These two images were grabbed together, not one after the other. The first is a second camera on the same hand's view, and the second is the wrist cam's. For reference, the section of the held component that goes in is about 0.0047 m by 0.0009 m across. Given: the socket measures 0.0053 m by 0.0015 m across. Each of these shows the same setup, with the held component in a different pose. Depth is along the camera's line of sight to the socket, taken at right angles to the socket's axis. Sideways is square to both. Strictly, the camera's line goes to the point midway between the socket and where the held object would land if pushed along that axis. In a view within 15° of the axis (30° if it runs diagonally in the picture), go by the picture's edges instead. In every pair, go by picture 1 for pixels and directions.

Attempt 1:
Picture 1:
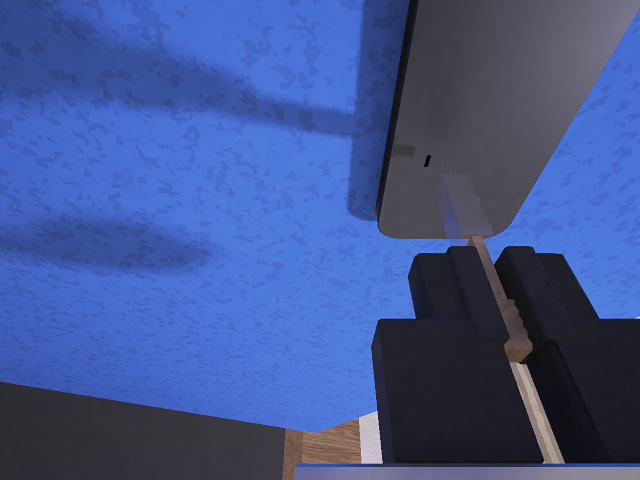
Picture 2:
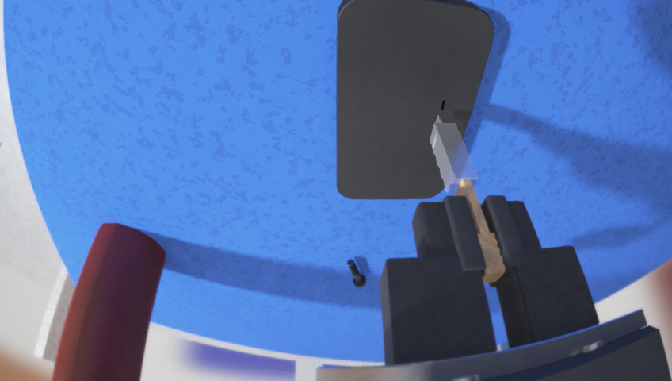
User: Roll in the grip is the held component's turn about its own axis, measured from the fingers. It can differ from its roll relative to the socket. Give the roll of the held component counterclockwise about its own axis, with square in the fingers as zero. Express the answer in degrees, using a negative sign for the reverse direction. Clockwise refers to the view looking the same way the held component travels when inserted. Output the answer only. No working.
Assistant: 0

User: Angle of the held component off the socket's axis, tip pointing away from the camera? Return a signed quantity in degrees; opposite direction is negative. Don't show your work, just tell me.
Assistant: 2
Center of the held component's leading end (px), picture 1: (445, 170)
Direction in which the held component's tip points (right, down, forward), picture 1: [0.03, -0.74, 0.67]
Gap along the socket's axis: 8 mm

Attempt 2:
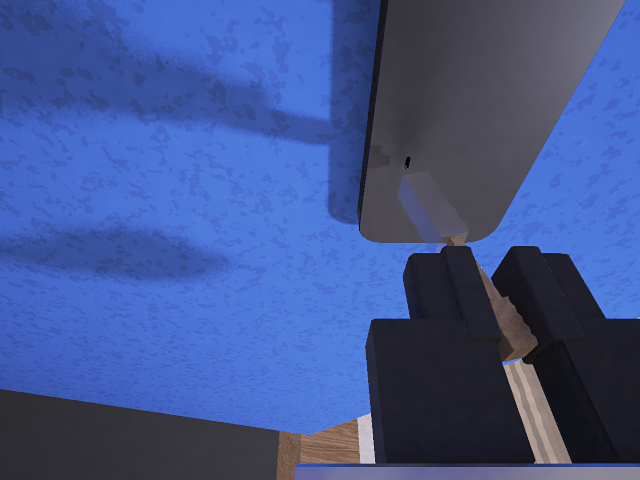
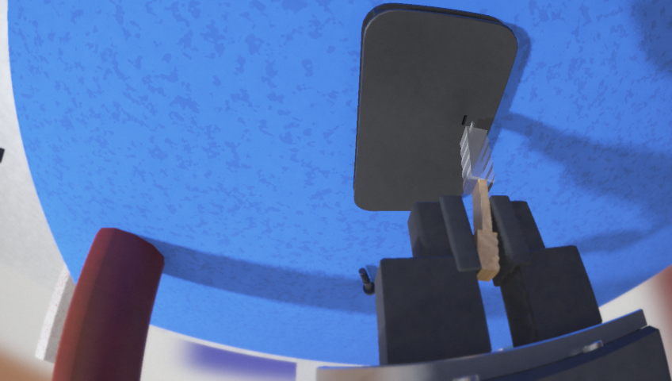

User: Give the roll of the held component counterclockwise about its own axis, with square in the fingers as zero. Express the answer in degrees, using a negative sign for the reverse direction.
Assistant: 0
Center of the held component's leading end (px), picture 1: (402, 169)
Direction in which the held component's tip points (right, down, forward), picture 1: [-0.24, -0.74, 0.63]
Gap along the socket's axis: 3 mm

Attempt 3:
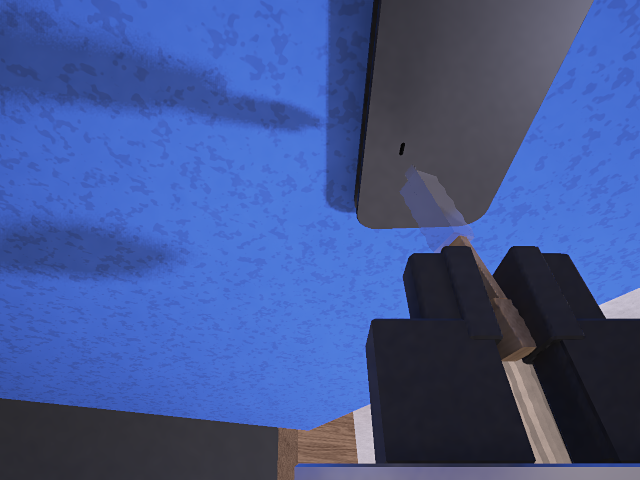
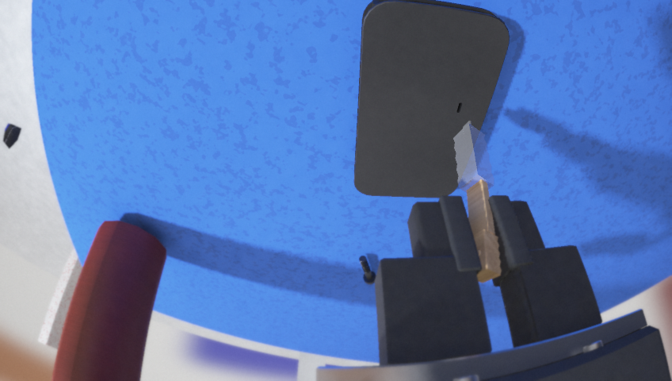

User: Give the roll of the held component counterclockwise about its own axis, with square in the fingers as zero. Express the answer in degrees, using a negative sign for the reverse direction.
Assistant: -26

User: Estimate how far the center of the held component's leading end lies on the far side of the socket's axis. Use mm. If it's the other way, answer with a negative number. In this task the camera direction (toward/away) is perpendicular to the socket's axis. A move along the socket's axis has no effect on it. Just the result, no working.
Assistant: 0
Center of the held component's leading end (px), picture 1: (409, 169)
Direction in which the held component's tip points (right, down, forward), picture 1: [-0.20, -0.74, 0.64]
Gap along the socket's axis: 12 mm

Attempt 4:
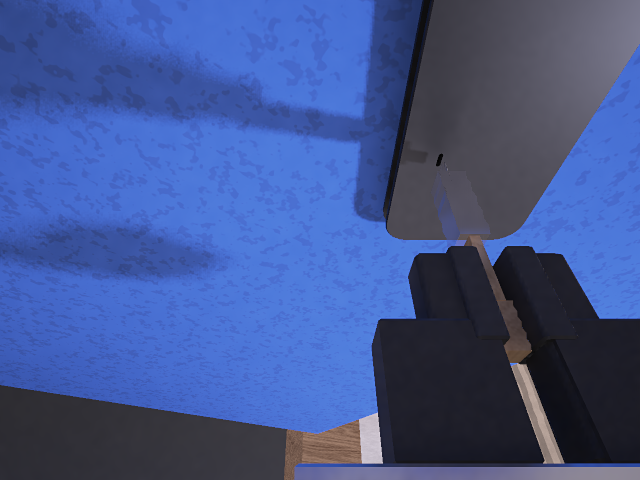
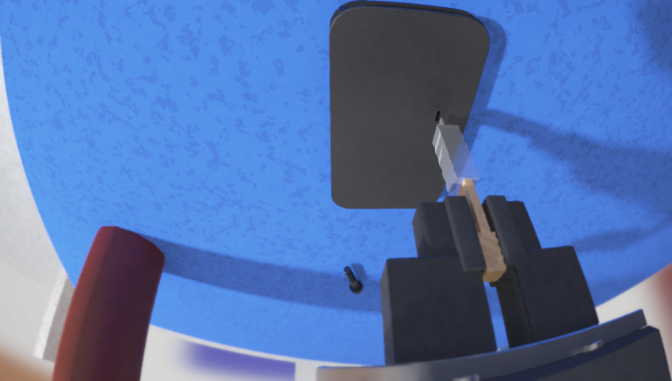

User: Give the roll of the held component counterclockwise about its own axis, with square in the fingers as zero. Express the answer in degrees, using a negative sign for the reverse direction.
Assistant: 0

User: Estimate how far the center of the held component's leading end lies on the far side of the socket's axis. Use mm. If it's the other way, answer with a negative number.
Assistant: 0

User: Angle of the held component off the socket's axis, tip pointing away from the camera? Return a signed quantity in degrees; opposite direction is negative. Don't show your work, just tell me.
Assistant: 0
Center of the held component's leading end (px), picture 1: (442, 167)
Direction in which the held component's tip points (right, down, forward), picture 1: [0.00, -0.76, 0.65]
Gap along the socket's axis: 4 mm

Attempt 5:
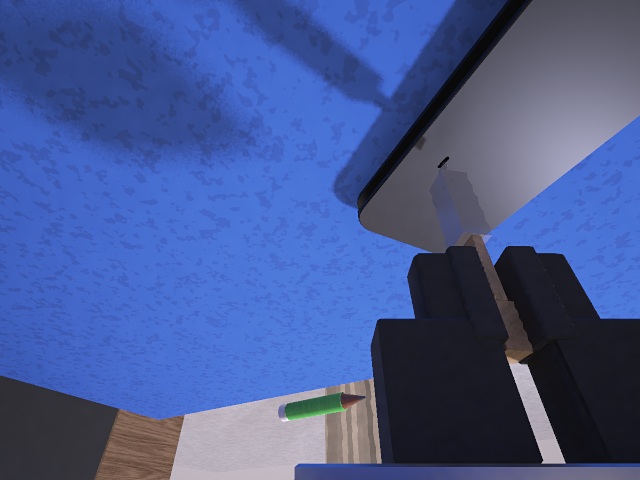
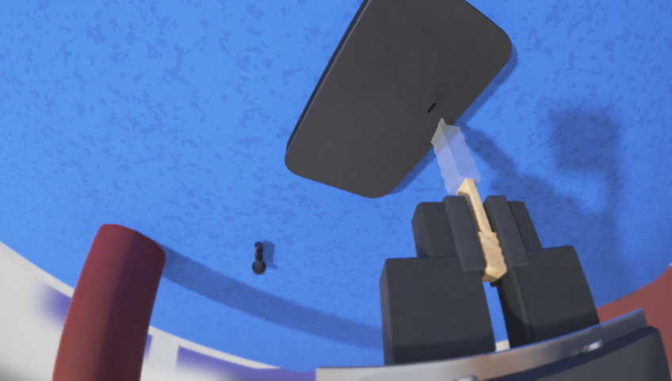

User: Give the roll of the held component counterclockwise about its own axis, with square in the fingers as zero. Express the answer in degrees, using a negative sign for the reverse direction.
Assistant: -10

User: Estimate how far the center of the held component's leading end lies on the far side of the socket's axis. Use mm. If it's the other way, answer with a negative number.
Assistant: -3

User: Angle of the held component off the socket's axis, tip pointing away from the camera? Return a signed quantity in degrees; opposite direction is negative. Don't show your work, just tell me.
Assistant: 0
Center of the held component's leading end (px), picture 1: (442, 167)
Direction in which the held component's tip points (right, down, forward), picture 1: [0.00, -0.76, 0.65]
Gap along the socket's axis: 6 mm

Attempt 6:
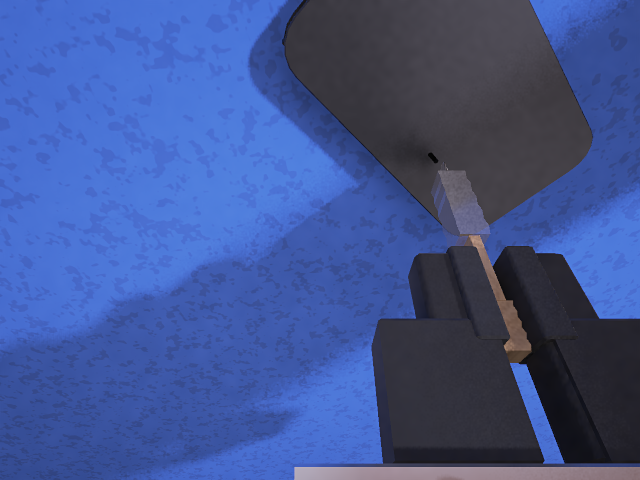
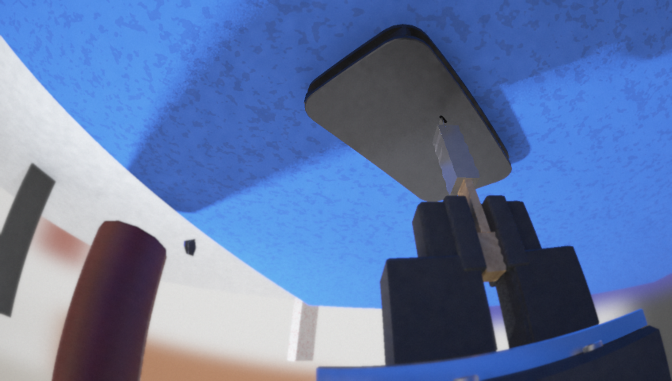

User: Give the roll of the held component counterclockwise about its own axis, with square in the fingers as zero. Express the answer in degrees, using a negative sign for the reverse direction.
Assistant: 0

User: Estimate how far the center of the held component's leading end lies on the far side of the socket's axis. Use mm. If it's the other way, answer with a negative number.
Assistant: 3

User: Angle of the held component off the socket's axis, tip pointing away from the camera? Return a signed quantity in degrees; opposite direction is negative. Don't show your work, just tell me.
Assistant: -5
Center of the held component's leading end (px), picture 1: (442, 167)
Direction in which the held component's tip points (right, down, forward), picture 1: [0.00, -0.76, 0.65]
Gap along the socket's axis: 4 mm
